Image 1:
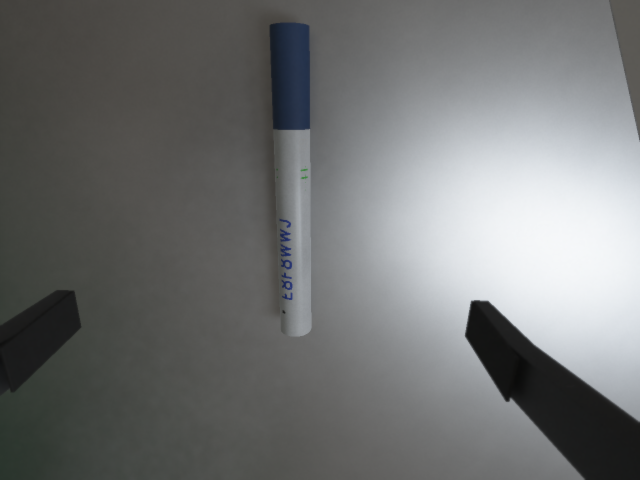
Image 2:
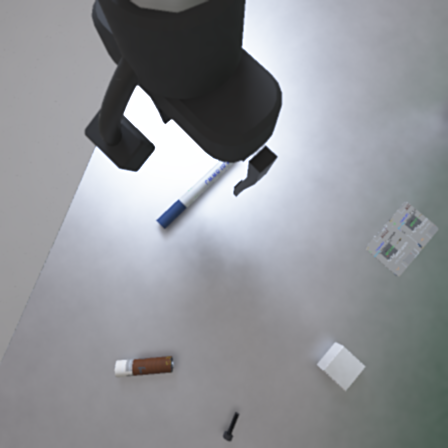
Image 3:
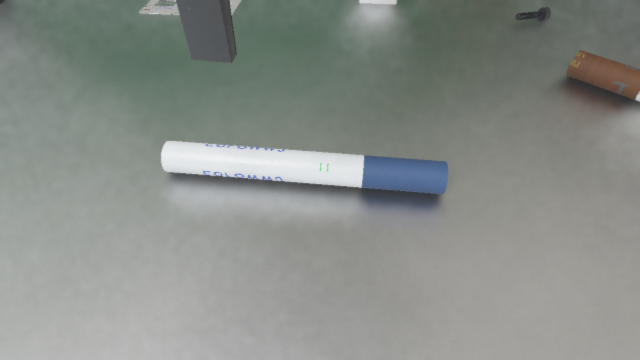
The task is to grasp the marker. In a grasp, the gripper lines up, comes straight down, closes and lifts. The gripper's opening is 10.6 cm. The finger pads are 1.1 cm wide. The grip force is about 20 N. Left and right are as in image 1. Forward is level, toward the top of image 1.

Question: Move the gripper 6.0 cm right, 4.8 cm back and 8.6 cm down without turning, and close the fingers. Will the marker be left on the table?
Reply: Yes.
